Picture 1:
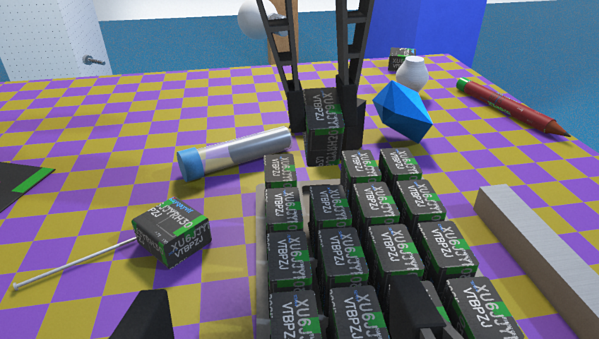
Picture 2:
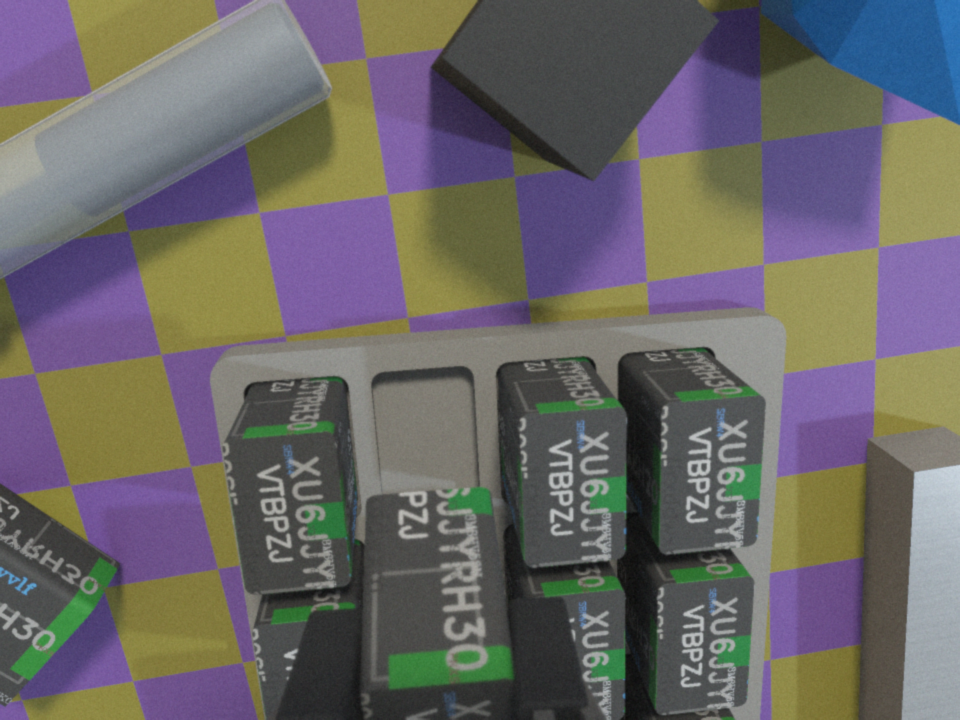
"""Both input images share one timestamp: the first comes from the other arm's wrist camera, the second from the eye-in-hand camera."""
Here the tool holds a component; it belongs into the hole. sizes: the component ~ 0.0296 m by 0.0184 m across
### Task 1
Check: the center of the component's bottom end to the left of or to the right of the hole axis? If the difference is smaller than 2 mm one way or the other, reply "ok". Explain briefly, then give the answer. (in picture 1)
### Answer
Leading end at (320, 145), hole at (319, 199)
Gap along the axis ≈ 40.5 mm
Pushed straight in, it lands at (318, 201)
Its miss has a component of 0.8 px to the left
Scale that way ≈ 1.58 px/mm
Offset = 0.8 / 1.58 = 0.5 mm
Final answer: ok

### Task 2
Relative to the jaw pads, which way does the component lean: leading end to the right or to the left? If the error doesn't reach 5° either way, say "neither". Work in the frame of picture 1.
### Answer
neither

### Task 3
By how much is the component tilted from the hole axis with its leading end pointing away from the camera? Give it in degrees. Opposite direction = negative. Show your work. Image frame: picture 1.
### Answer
If it were straight, the component would be seen about 60° from end-on
It's seen about 40° from end-on
Its back end leans 60 - 40 = 20° nearer to the camera, so its leading end points further from the camera
Final answer: 20

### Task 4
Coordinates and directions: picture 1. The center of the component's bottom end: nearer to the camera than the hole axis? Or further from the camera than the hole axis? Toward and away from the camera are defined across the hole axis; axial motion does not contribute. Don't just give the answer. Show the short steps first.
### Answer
Picture 1: leading end at (320, 145), hole at (319, 199)
Picture 2: leading end at (433, 556), hole at (427, 442)
Let g be the gap along the axis, d the offset away from picture 1's camera, and s the offset to the right in picture 1
s ≈ -0.5 mm
In picture 1 it looks 30.8 mm out along the axis: 0.79 g + 0.61 d = 30.8
In picture 2 it looks 17.6 mm out along the axis: 0.39 g - 0.91 d + 0.16 s = 17.6
Solving: g = 40.6 mm, d = -2.0 mm
Final answer: Nearer

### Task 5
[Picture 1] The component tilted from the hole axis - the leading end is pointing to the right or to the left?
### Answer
Left

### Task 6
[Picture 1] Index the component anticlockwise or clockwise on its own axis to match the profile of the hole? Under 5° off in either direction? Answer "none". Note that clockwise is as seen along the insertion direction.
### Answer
none

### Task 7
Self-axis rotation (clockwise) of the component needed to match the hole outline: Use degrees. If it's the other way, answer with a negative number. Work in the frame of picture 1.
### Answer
0
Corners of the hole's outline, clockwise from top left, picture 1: (301, 185), (331, 183), (339, 214), (306, 216)
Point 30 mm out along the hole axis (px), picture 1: (320, 159)
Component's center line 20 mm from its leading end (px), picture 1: (321, 121)
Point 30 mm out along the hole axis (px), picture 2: (434, 513)
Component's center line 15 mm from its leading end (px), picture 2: (437, 639)
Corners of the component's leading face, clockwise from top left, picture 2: (364, 495), (491, 485), (492, 608), (382, 617)
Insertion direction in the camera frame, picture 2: [-0.10, -0.31, 0.94]
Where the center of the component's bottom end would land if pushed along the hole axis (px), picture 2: (424, 451)

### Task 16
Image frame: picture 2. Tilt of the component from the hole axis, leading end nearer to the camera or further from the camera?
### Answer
Nearer
